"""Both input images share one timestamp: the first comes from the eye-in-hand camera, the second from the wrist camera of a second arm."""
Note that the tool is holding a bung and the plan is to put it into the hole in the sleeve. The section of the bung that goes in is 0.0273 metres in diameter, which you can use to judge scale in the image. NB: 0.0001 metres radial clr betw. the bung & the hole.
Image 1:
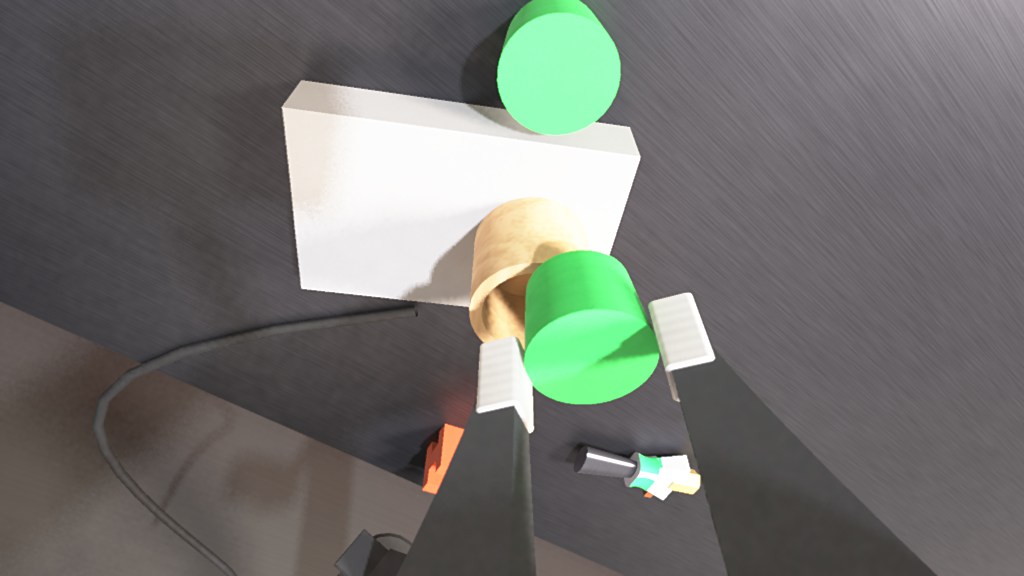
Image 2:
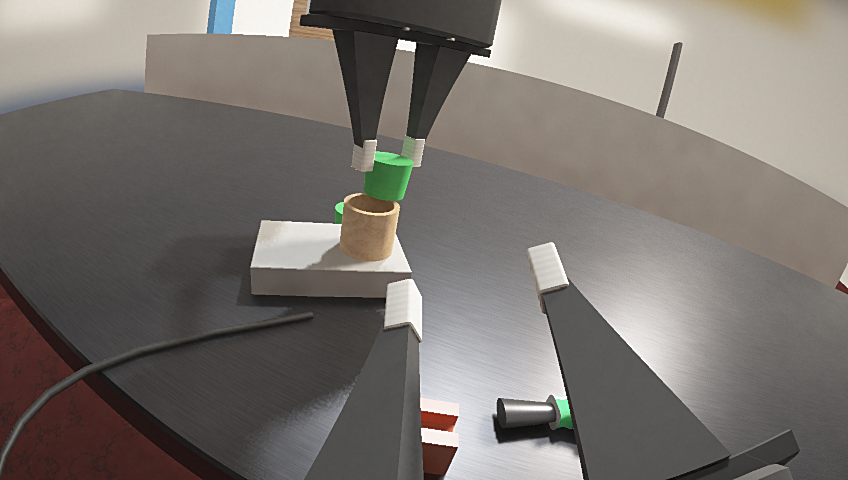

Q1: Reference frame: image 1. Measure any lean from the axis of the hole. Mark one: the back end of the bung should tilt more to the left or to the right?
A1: left
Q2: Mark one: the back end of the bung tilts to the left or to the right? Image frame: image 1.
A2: right
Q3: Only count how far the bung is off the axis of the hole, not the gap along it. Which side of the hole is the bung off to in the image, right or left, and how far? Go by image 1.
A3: Right, 11.2 mm
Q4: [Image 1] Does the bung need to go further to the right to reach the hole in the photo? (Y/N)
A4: N
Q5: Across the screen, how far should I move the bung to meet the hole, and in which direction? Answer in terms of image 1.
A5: 11.2 mm to the left
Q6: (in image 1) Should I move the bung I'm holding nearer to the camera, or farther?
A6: I should move it farther.
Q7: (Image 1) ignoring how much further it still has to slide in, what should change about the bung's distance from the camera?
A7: make it farther
